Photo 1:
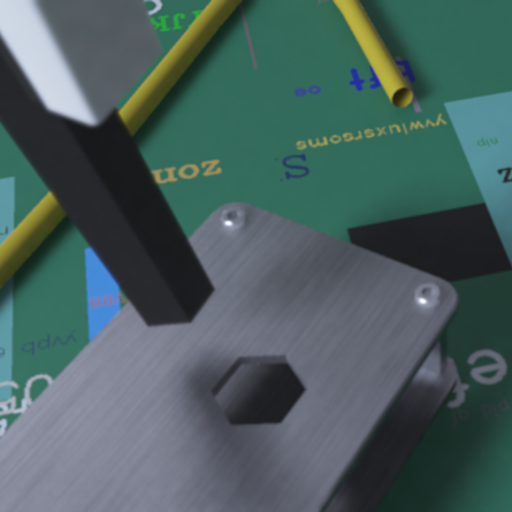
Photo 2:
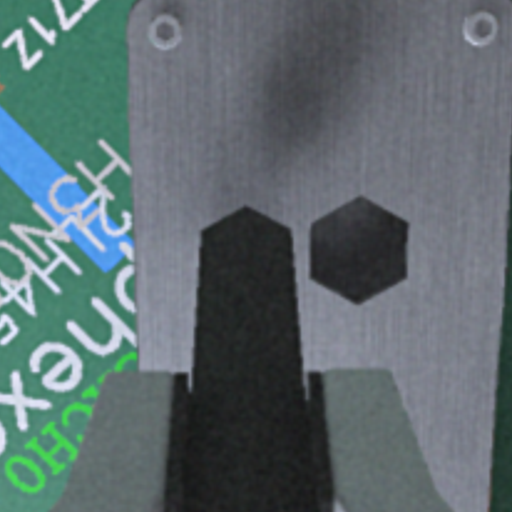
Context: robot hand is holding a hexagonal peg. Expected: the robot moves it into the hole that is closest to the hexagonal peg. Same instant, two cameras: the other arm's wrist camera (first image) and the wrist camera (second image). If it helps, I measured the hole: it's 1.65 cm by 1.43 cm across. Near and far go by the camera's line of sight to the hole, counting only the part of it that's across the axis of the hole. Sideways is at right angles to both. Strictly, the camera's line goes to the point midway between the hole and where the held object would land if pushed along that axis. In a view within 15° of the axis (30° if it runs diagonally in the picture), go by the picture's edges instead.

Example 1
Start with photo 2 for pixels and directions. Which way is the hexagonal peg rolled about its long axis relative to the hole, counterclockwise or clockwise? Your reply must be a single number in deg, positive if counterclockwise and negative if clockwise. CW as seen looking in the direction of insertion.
0

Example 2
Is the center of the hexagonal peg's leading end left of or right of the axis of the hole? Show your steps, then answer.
Leading end at (246, 254), hole at (359, 251)
Gap along the axis ≈ 12.4 mm
Pushed straight in, it lands at (245, 230)
Its miss has a component of 108.2 px left
Scale that way ≈ 6.96 px/mm
Offset = 108.2 / 6.96 = 15.5 mm
So: left

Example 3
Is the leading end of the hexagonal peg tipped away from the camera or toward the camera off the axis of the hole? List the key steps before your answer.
If it were straight, the hexagonal peg would be seen about 16° from end-on
It's seen about 24° from end-on
Its tail end leans 24 - 16 = 8° away from the camera, so its leading end points toward the camera
So: toward

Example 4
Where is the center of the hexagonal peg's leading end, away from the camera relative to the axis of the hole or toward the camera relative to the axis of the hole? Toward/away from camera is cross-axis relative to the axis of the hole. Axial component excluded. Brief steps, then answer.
Photo 2: leading end at (246, 254), hole at (359, 251)
Photo 1: leading end at (172, 293), hole at (259, 389)
Let g be the gap along the axis, d the offset away from photo 2's camera, and s the offset to the right in photo 2
s ≈ -15.5 mm
In photo 2 it looks -4.3 mm out along the axis: 0.28 g + 0.95 d + 0.13 s = -4.3
In photo 1 it looks 19.0 mm out along the axis: 0.61 g - 0.62 d - 0.5 s = 19.0
Solving: g = 12.3 mm, d = -6.0 mm
So: toward
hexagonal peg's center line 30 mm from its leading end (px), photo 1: (88, 159)
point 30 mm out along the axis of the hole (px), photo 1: (217, 264)
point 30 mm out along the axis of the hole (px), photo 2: (379, 316)
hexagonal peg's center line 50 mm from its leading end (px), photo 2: (248, 447)
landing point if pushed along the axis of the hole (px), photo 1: (192, 341)
